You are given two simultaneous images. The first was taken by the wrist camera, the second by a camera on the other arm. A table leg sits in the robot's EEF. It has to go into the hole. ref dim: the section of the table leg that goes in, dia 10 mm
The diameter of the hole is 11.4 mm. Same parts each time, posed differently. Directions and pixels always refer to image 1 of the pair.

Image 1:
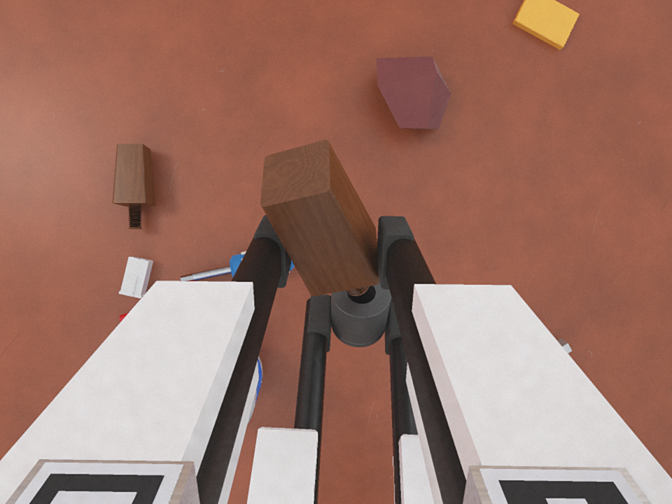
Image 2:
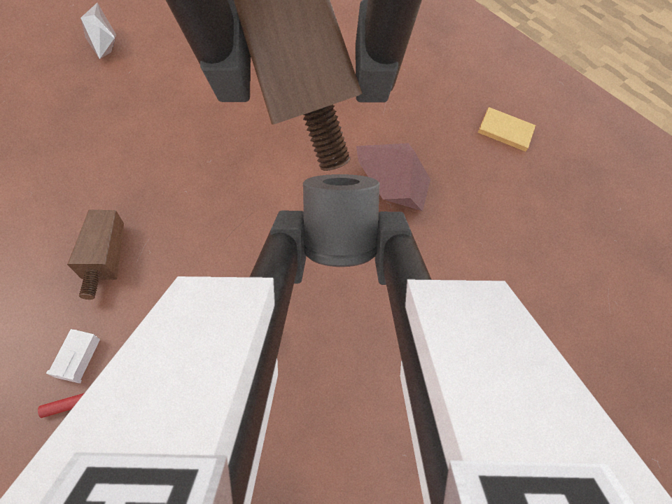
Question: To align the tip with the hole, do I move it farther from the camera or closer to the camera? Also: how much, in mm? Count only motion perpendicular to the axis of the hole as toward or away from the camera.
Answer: 0.9 mm farther
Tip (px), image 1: [357, 285]
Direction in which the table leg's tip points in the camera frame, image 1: [0.31, 0.54, 0.78]
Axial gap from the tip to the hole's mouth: 5.4 mm

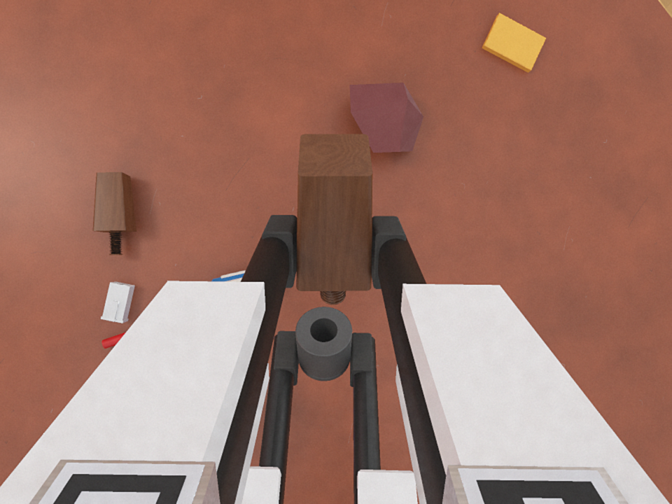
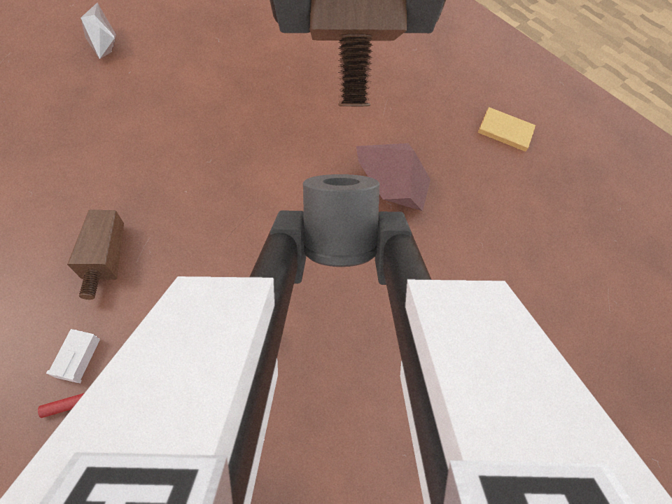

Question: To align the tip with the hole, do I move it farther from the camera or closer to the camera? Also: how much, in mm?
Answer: 2.1 mm closer
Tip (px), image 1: [333, 294]
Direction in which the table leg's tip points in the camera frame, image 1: [-0.01, 0.68, 0.74]
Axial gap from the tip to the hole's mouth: 22.0 mm
